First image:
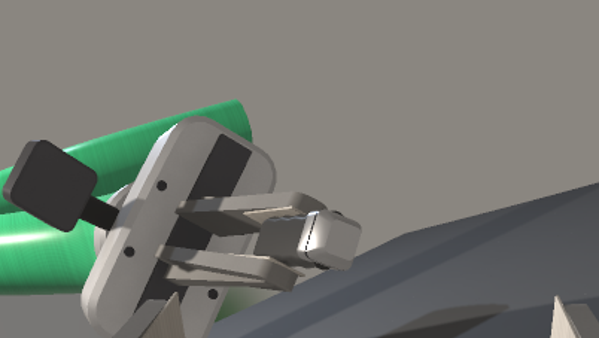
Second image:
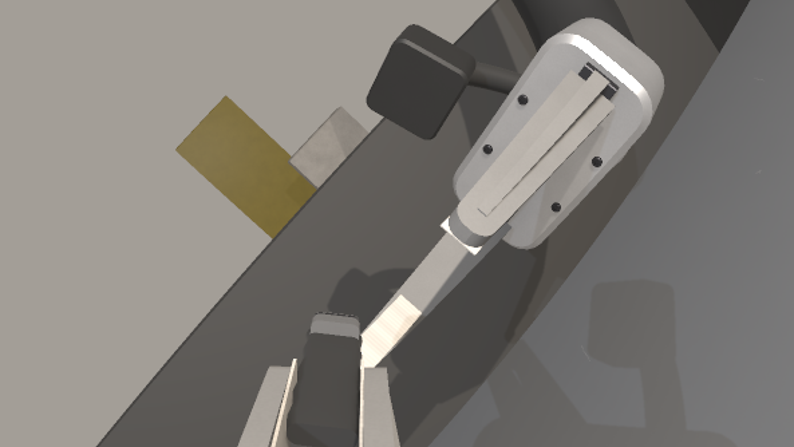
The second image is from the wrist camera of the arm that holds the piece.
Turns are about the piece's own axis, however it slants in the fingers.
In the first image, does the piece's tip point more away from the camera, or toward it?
Toward
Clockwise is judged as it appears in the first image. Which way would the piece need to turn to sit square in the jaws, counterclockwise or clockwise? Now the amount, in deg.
7° clockwise
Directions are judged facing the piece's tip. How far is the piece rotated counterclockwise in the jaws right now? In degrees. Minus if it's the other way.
7
